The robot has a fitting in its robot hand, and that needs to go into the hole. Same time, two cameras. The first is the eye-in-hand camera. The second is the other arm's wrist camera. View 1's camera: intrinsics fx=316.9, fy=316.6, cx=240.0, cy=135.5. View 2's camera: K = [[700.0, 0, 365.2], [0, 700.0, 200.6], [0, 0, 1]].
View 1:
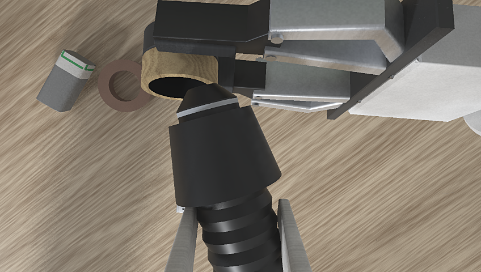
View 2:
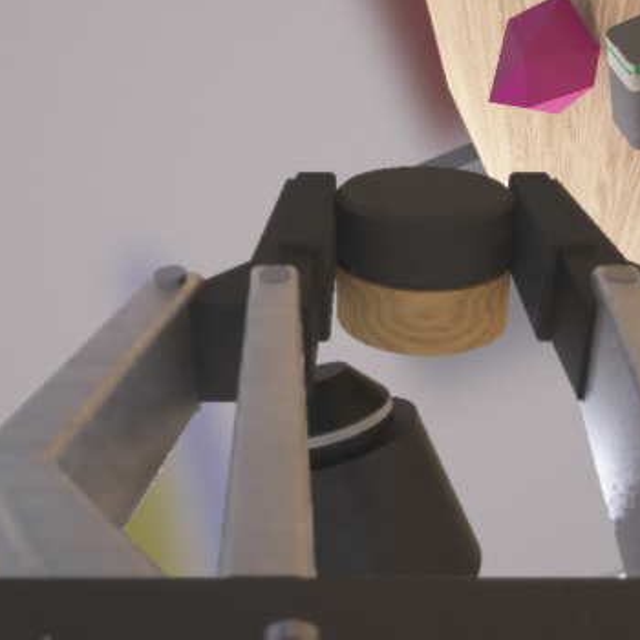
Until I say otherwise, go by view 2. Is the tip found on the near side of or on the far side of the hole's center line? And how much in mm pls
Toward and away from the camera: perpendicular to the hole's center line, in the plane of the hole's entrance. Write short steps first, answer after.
View 2: tip at (317, 372), hole at (421, 311)
View 1: tip at (202, 87), hole at (179, 88)
Let g be the gap along the axis, d the offset away from view 2's camera, and s the offset to the right in view 2
s ≈ -21.2 mm
In view 2 it looks 12.8 mm out along the axis: 0.89 g - 0.46 d - 0.04 s = 12.8
In view 1 it looks 8.9 mm across the axis (right is positive): -0.99 d + 0.15 s = 8.9
Solving: g = 7.1 mm, d = -12.2 mm
Final answer: near side, 12.2 mm
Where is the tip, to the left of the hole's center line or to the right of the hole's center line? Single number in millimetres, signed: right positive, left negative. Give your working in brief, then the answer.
Tip at (317, 372), hole at (421, 311)
Gap along the axis ≈ 7.2 mm
Pushed straight in, it lands at (316, 340)
Its miss has a component of 104.1 px left
Scale that way ≈ 4.91 px/mm
Offset = 104.1 / 4.91 = 21.2 mm
Final answer: -21.2
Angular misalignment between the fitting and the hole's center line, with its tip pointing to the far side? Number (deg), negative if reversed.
16
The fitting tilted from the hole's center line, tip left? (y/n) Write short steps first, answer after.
Tip at (317, 372)
30 mm back along its center line: (356, 515)
If it were straight, that would be at (320, 496)
The difference has a component of 37.4 px right
At about 4.84 px/mm, that's 37.4 / 4.84 = 7.7 mm
Its back end leans asin(7.7 / 30) = 15° that way, so its tip points left
Final answer: yes
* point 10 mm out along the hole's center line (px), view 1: (179, 108)
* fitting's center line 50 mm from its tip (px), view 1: (233, 203)
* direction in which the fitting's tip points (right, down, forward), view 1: [-0.25, -0.96, -0.07]
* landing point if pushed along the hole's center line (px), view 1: (202, 70)
